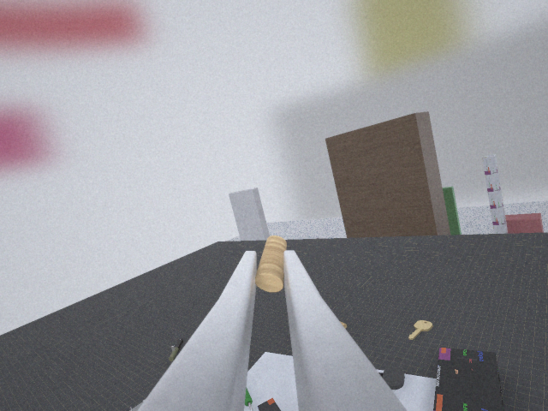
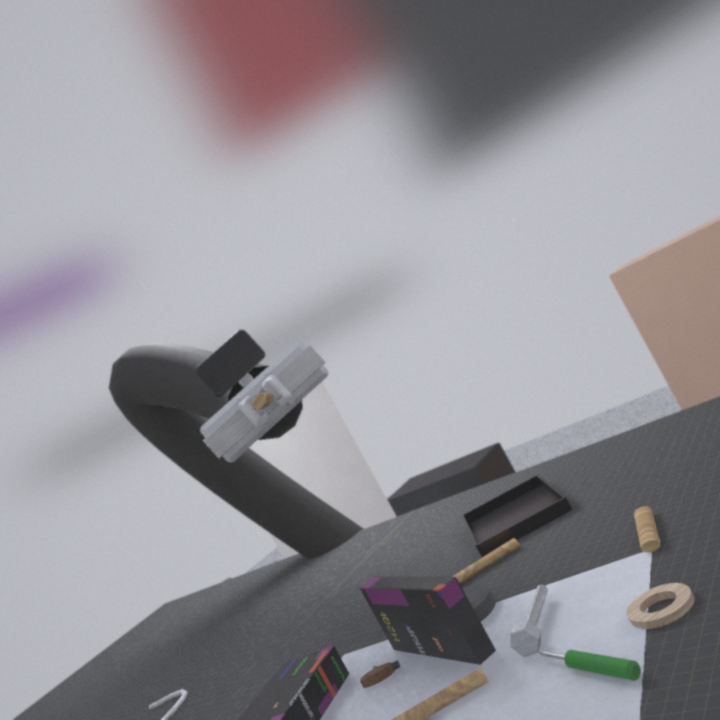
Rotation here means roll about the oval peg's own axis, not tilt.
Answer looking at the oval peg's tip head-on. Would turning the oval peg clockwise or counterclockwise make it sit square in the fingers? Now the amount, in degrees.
Clockwise, 16°
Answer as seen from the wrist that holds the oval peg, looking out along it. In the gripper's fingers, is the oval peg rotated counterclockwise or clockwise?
Clockwise
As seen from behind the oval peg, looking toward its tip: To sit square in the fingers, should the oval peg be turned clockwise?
No
